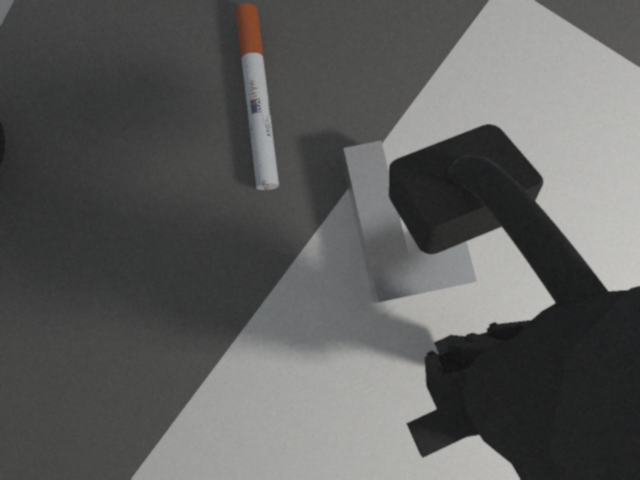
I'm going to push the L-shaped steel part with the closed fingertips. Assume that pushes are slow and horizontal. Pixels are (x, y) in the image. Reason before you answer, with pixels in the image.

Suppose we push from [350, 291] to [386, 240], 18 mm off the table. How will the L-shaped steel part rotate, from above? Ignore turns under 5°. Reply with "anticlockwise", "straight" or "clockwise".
Center of mass: [393, 235]
Looking along the push, its line passes 2 mm left of the center of mass.
The fingertip meets that side 42° from head-on, so it slides along it, and the force ends up right of the center of mass.
That turns it counterclockwise.
Answer: anticlockwise
